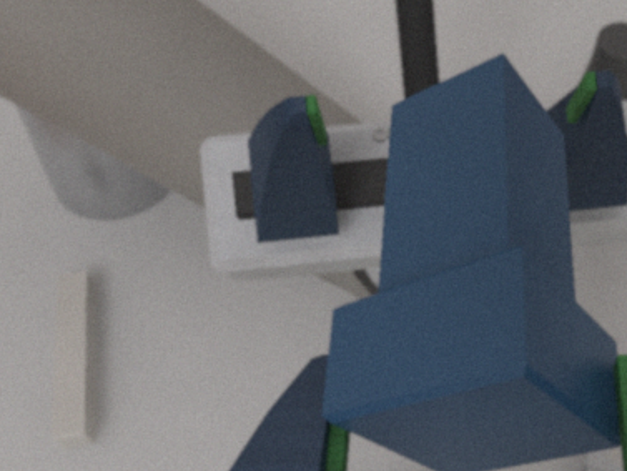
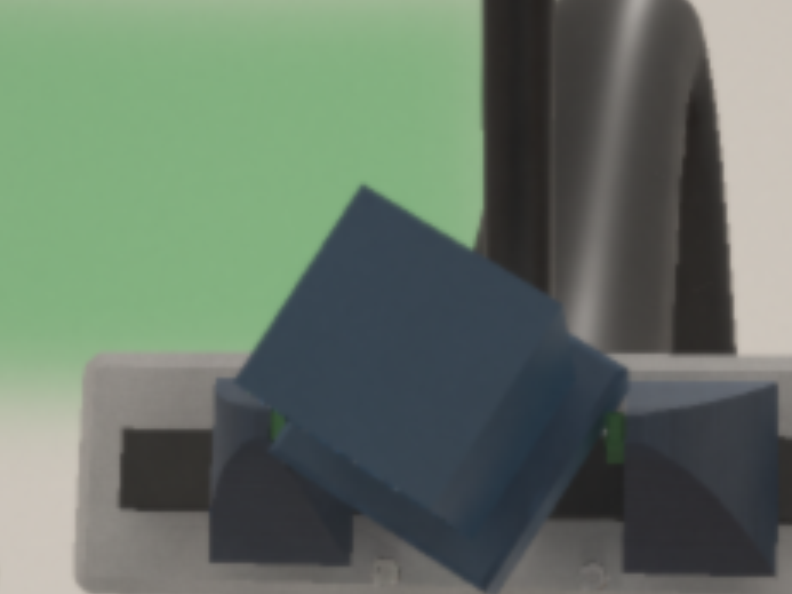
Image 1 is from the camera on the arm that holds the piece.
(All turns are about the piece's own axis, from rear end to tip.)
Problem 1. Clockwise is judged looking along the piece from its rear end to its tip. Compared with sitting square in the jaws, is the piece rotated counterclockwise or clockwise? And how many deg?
Counterclockwise, 31°
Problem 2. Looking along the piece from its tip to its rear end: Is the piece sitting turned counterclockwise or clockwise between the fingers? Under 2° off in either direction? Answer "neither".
Clockwise
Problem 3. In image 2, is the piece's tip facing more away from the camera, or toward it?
Toward
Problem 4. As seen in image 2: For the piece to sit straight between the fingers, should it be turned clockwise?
No
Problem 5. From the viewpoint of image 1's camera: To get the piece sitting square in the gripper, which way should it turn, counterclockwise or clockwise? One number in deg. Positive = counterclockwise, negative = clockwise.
-31
